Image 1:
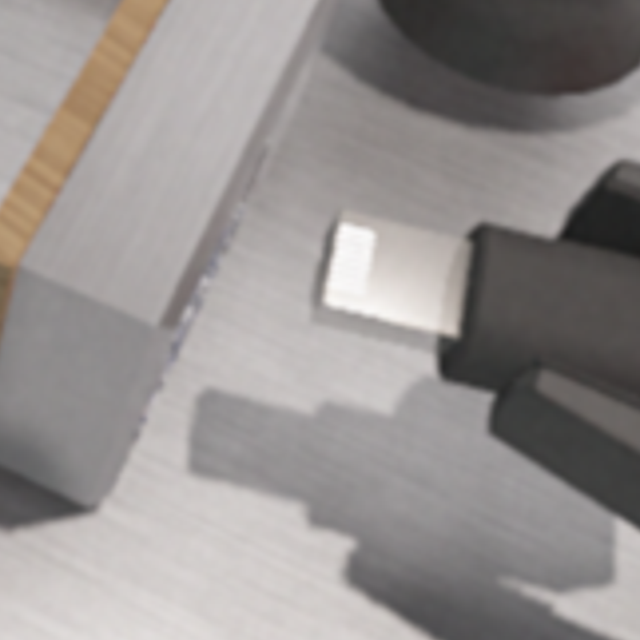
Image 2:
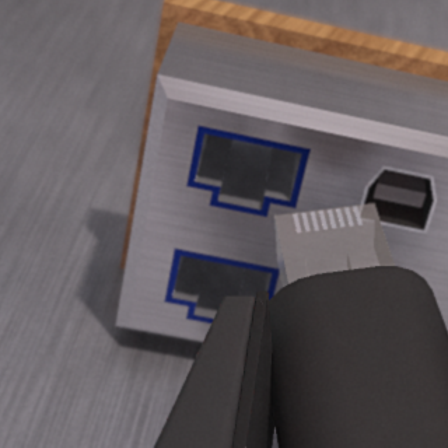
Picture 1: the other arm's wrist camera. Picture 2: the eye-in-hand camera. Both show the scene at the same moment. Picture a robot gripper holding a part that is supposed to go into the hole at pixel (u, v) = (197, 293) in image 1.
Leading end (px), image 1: [324, 266]
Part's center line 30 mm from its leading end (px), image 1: [593, 334]
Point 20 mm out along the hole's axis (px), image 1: [369, 368]
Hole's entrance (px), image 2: [248, 167]
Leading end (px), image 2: [325, 230]
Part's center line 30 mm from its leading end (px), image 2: [376, 425]
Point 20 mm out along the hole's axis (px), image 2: [228, 264]
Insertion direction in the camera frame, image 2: [0.00, -0.48, 0.88]
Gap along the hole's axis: 11 mm
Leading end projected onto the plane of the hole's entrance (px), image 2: [328, 178]
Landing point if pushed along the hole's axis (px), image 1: [229, 225]
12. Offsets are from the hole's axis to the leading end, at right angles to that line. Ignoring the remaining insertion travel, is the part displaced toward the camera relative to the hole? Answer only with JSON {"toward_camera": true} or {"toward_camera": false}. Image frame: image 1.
{"toward_camera": false}
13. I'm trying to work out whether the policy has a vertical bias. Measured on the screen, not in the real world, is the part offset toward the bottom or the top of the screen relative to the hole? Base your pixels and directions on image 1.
Top
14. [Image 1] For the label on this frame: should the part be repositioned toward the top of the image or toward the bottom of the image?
Bottom
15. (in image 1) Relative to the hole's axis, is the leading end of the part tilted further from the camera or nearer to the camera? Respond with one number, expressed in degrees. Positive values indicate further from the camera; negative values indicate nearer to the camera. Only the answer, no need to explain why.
-8
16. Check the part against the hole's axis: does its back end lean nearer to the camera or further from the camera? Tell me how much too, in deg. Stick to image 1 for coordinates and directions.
Further, 8°
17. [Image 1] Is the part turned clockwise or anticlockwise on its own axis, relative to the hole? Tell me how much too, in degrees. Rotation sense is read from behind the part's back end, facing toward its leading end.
Anticlockwise, 14°
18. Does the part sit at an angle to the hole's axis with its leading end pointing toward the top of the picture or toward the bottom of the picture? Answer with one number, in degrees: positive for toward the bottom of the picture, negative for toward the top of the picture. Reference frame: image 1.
9
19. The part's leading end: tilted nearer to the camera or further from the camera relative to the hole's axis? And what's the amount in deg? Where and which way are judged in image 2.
Nearer, 1°
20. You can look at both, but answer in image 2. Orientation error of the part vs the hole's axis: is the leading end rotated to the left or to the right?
Left
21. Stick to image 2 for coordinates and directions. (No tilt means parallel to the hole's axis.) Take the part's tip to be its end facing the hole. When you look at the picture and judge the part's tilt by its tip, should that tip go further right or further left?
The tip should go further right.
